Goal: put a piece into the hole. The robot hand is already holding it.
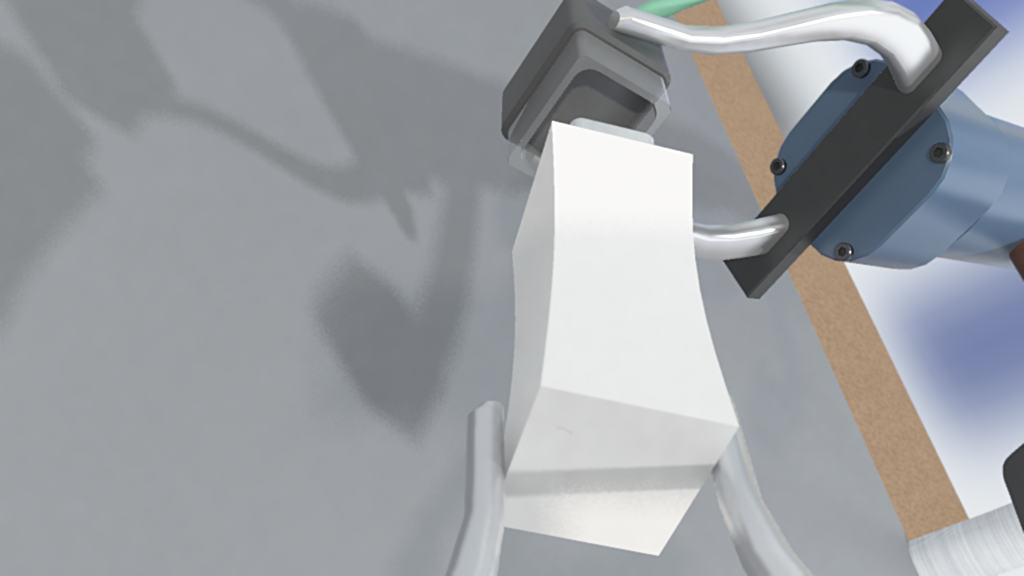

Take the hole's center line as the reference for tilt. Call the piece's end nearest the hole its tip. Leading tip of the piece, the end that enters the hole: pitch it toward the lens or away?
Away
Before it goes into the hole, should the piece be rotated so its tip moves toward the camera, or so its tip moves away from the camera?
It should be rotated so its tip moves away from the camera.
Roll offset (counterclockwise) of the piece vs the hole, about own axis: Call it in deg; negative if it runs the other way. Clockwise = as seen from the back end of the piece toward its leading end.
18
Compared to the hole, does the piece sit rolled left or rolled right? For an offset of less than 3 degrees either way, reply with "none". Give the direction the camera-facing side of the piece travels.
Left
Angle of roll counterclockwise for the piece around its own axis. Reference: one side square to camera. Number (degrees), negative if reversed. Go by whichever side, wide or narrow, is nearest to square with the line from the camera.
-18
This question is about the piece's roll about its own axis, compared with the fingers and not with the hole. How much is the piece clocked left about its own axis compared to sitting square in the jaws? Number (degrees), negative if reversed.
-18
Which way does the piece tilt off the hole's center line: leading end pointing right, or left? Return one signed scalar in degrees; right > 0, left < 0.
3
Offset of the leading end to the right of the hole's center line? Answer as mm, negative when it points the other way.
0.8
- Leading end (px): (597, 172)
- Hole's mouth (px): (587, 135)
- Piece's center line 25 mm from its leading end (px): (599, 261)
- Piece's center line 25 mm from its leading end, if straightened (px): (607, 257)
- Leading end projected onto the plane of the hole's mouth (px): (592, 136)
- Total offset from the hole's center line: 0.9 mm
